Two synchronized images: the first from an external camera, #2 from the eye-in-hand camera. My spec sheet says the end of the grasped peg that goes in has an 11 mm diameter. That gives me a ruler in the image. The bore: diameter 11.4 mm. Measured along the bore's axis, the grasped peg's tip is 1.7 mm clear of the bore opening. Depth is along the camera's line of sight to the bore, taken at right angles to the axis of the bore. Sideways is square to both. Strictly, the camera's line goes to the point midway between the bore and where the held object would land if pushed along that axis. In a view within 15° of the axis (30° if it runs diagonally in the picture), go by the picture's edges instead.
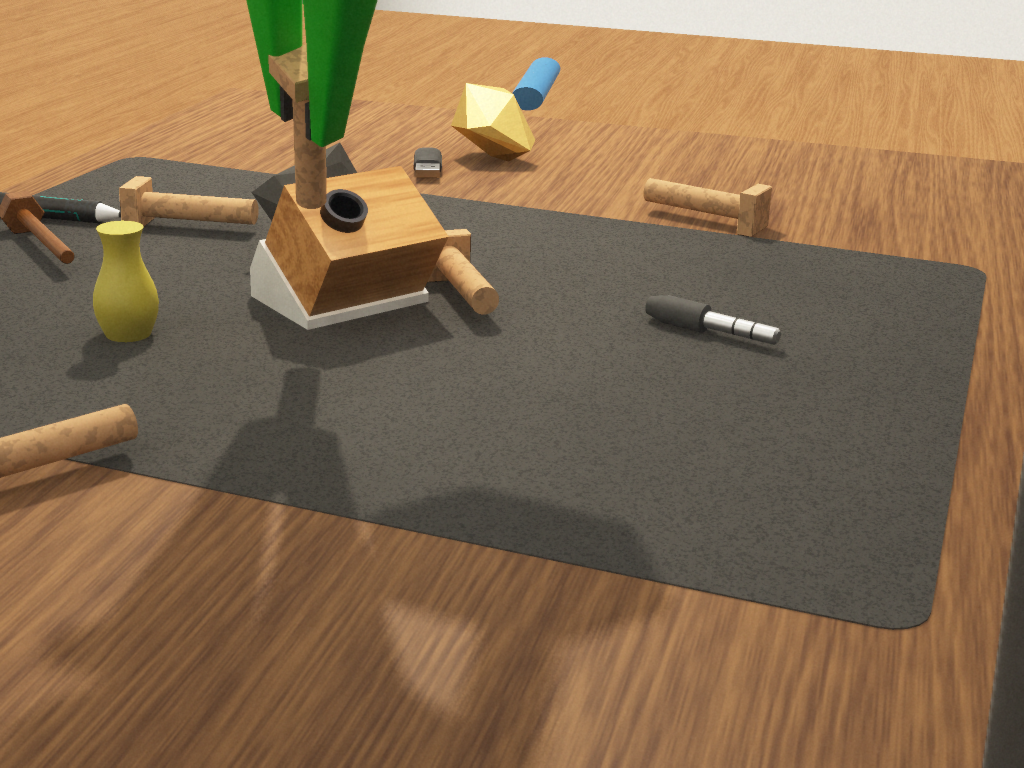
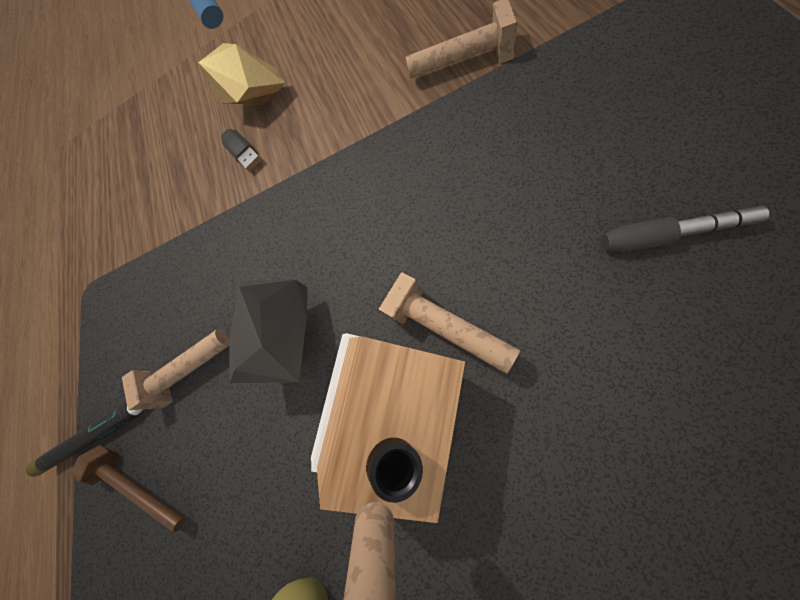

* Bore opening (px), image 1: (346, 205)
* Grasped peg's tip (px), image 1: (311, 199)
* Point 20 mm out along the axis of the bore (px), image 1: (361, 166)
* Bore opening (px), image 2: (396, 472)
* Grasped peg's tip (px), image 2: (374, 522)
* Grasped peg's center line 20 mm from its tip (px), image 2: (370, 588)
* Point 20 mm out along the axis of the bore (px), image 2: (420, 506)
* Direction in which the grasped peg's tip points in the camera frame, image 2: [-0.01, 0.02, 1.00]
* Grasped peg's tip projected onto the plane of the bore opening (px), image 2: (373, 518)
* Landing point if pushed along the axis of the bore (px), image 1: (310, 202)
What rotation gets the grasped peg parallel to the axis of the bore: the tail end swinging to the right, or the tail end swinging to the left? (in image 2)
Right
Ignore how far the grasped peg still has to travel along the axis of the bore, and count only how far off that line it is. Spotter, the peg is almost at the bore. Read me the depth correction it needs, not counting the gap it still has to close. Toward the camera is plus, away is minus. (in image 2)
+6.9 mm
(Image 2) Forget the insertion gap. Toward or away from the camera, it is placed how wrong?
Too far away from the camera
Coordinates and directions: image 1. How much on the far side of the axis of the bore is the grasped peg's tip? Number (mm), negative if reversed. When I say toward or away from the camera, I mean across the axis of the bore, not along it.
-5.6
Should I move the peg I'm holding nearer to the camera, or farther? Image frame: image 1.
I should move it farther.
